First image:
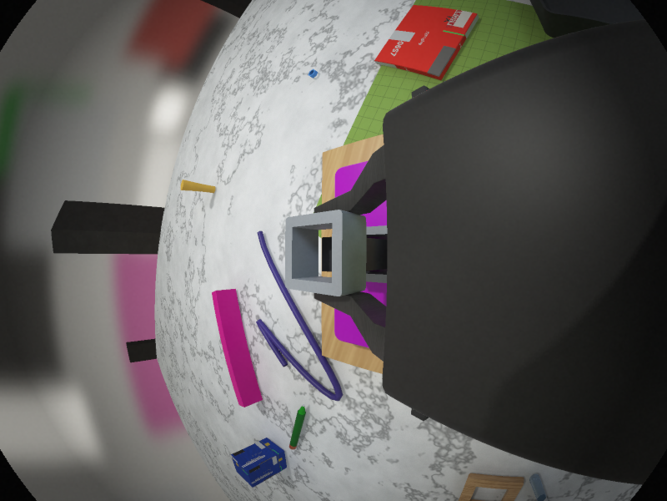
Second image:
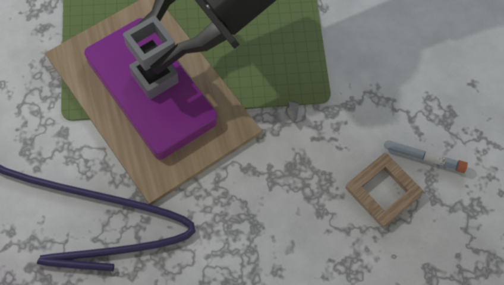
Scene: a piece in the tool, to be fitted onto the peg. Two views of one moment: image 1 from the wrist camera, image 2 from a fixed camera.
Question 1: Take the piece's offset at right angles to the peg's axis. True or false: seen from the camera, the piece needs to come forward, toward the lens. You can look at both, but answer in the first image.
False

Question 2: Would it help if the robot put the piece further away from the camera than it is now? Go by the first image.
Yes
